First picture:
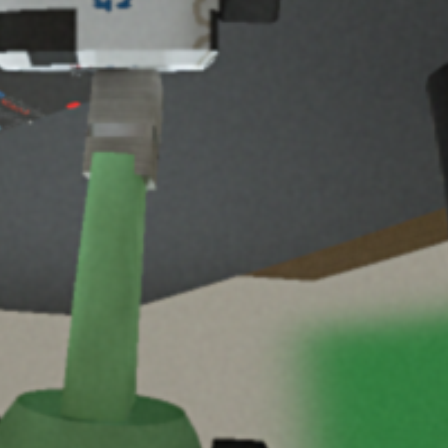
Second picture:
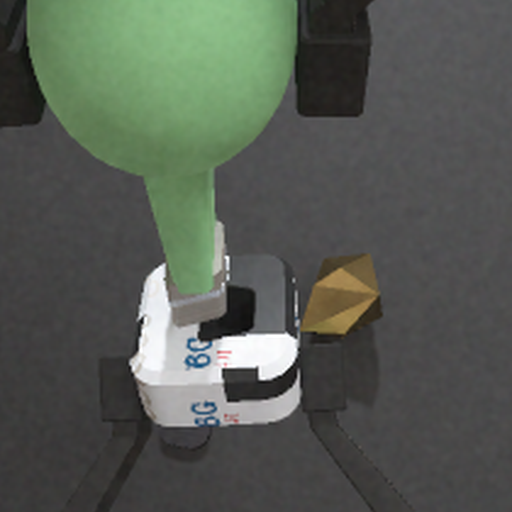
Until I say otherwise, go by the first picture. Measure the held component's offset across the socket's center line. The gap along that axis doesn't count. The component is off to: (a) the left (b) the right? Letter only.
b
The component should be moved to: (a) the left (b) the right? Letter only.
a
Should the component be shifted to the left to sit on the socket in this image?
Yes
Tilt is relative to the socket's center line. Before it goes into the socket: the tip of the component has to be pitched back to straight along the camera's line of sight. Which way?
Toward the lens
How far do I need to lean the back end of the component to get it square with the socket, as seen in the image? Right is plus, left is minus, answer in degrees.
7°
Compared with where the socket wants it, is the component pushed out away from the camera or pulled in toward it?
Pushed out
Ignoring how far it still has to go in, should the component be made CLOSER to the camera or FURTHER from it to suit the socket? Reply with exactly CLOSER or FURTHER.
CLOSER
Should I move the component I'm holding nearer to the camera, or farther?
I should move it nearer.
